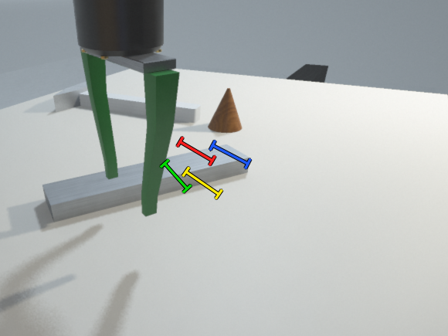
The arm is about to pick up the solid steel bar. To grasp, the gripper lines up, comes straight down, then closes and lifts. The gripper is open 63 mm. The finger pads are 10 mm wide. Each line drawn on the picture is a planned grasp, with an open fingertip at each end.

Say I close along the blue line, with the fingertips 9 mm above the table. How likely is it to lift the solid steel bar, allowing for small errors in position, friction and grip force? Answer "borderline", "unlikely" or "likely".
unlikely
